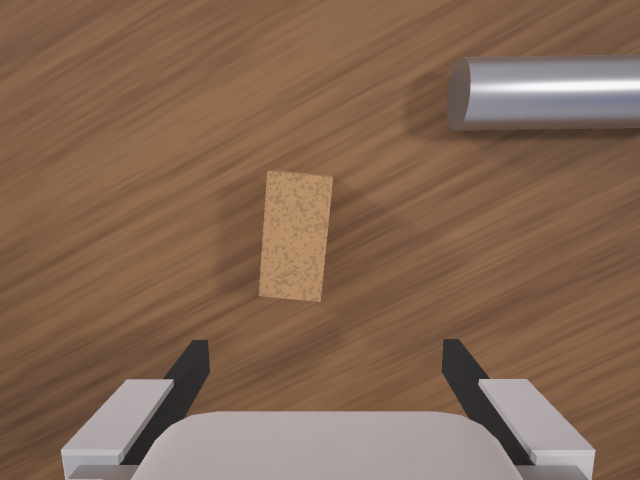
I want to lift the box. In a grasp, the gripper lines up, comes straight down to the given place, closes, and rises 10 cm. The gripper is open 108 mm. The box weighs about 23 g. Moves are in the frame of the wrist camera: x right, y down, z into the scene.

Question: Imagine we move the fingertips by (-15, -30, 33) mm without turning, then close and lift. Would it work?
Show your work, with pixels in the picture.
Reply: Open fingertips: (200, 282) and (396, 281)
Their height above the table: 27 mm
Way in: clear.
The fingers overlap it by 19 mm from their tips.
Width at the pads: 31 mm
Once gripped, the pads press on it head-on.
Weight: about 23 g
Center of mass: (297, 231), 28 mm horizontally from the middle of where it's gripped
The pads can hold that.
Answer: Yes.
